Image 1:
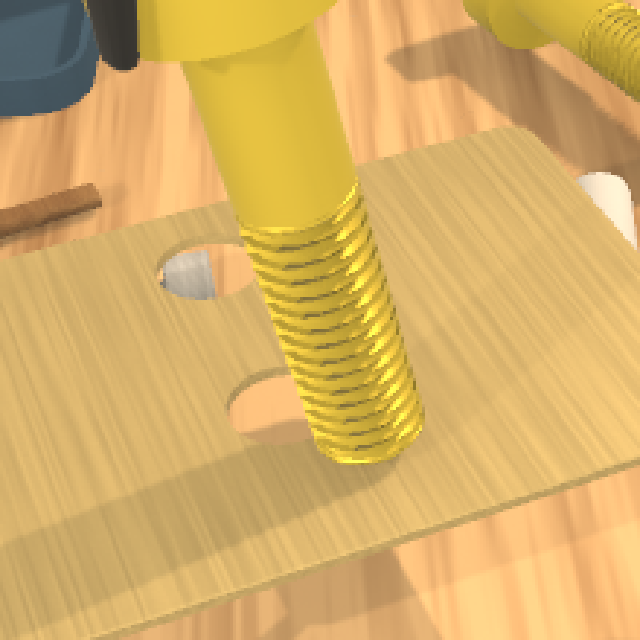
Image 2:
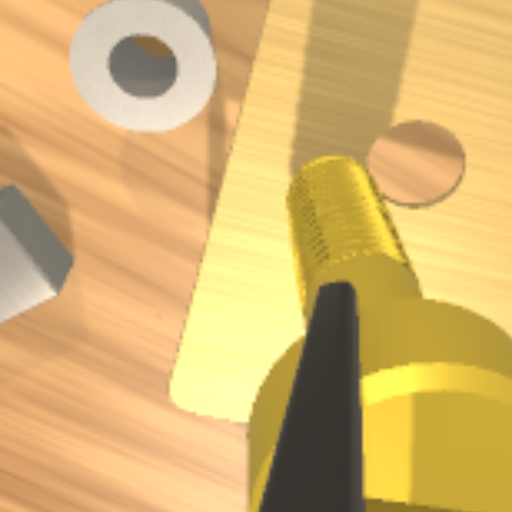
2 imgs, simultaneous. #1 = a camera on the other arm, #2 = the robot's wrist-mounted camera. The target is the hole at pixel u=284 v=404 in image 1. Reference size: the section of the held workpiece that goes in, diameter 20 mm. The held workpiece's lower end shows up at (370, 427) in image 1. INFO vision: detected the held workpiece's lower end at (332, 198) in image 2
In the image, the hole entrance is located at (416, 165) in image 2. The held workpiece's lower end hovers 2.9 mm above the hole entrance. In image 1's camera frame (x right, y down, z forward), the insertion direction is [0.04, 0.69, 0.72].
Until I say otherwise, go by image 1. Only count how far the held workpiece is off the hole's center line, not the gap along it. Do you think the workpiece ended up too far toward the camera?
Yes
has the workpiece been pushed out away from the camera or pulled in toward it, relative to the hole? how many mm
pulled in toward the camera, 12 mm
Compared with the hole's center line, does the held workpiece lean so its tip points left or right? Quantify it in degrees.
10° right
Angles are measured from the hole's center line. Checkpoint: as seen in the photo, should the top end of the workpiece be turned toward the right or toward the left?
right
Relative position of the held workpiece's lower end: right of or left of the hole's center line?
Right
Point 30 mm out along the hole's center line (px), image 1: (265, 267)
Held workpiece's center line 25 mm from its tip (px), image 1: (334, 316)
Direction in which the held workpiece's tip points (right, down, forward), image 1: [0.20, 0.67, 0.72]
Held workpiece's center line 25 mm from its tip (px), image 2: (346, 246)
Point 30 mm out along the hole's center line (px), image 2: (430, 240)
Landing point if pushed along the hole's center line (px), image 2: (332, 191)
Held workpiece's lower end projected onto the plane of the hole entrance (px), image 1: (371, 440)
